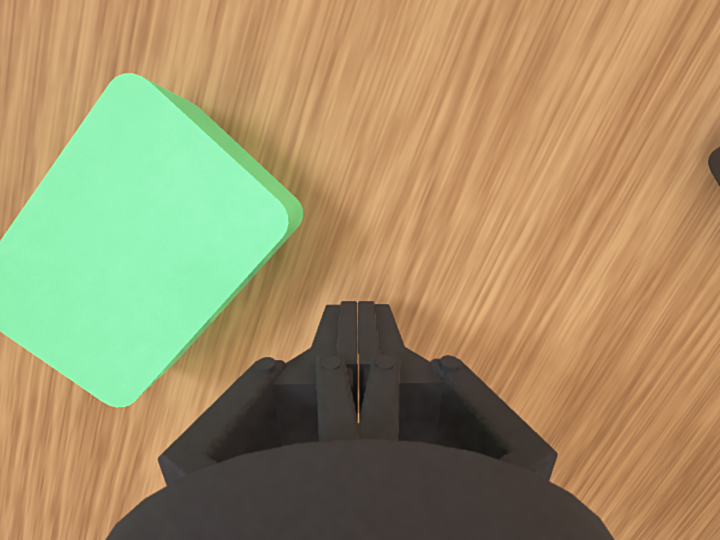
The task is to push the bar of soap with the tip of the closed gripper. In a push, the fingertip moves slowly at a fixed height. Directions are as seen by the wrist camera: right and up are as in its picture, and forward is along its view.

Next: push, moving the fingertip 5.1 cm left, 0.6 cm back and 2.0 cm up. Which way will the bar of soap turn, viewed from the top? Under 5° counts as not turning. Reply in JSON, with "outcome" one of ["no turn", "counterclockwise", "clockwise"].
{"outcome": "no turn"}
